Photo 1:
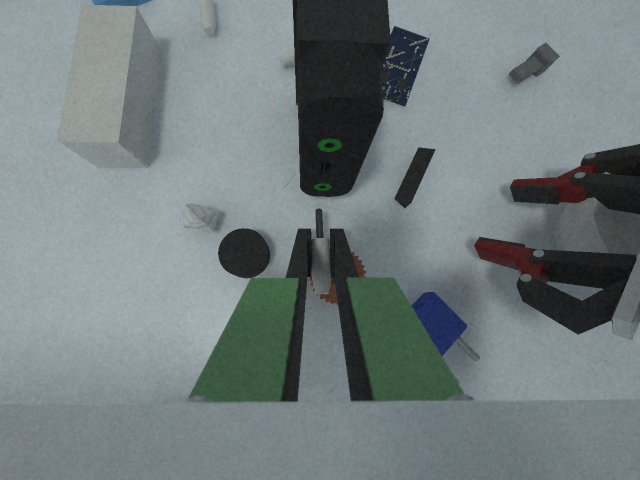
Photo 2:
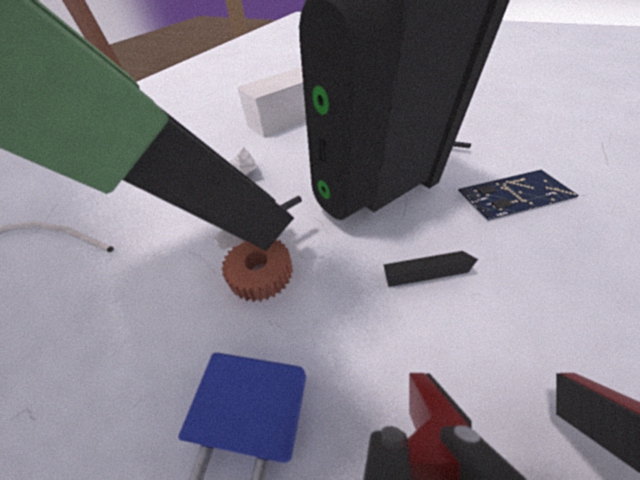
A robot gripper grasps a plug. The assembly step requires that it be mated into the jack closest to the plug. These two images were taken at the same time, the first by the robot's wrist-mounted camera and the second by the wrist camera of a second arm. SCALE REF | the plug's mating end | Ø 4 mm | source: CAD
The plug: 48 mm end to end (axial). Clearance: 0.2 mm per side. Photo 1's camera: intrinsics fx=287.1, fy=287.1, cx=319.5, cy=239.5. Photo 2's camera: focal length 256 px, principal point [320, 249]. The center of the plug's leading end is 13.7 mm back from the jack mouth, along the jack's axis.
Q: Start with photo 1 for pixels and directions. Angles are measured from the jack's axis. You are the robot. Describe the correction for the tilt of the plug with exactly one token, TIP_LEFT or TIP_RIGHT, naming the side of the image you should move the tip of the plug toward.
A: TIP_RIGHT
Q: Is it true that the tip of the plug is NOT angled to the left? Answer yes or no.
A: no
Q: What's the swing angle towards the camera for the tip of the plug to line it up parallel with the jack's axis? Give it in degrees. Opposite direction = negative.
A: 0
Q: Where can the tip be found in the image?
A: [318, 209]
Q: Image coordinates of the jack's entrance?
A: [322, 187]
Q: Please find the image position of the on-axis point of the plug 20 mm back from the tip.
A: [320, 243]
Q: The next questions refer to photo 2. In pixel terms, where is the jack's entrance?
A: [323, 189]
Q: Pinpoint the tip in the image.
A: [300, 198]
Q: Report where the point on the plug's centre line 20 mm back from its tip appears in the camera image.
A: [268, 215]
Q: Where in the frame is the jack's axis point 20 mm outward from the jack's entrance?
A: [293, 205]
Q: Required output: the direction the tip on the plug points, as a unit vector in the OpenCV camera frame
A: [0.77, -0.51, 0.37]
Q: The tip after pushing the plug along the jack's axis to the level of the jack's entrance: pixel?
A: [321, 187]
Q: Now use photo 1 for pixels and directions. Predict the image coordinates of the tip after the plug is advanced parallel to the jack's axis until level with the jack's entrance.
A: [318, 187]
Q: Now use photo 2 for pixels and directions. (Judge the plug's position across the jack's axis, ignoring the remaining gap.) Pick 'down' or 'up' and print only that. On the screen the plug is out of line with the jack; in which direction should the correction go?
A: down
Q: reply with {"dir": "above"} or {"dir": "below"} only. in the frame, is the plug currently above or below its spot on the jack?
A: {"dir": "above"}
